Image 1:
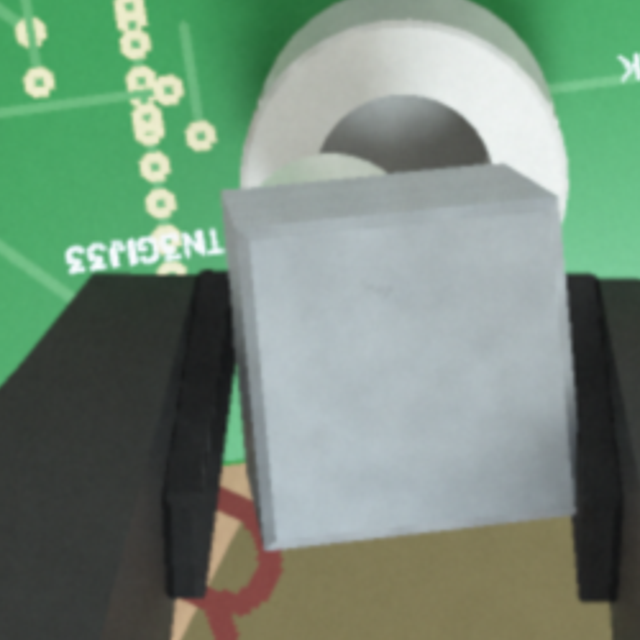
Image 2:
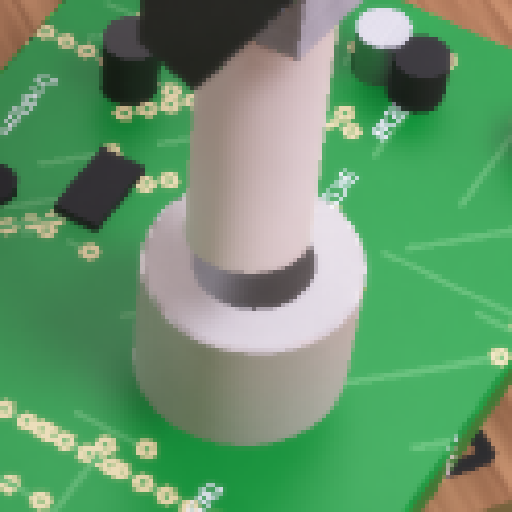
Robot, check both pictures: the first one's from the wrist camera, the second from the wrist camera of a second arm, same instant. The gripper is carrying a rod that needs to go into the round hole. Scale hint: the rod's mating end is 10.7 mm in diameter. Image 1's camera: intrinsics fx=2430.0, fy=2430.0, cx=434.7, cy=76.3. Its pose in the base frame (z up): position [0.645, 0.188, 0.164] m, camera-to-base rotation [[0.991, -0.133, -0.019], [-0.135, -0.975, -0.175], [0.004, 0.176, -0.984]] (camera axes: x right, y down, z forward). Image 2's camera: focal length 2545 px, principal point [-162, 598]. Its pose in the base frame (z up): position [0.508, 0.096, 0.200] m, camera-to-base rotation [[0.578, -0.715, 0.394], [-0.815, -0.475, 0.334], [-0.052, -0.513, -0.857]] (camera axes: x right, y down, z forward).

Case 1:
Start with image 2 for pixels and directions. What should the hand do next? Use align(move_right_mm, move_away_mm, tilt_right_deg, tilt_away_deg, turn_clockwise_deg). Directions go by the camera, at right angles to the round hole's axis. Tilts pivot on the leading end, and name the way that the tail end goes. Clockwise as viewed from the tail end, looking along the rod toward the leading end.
align(0.8, 4.4, 2, -10, 0)
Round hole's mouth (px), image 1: [404, 183]
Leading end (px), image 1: [329, 247]
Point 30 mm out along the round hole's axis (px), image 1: [399, 318]
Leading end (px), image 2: [247, 231]
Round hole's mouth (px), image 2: [253, 261]
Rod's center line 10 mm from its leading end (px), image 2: [256, 138]
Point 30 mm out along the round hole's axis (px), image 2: [287, 22]
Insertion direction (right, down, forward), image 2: [0.05, 0.51, 0.86]
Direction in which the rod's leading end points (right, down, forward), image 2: [0.05, 0.65, 0.76]
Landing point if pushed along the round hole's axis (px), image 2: [238, 299]
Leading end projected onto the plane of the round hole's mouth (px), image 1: [335, 209]
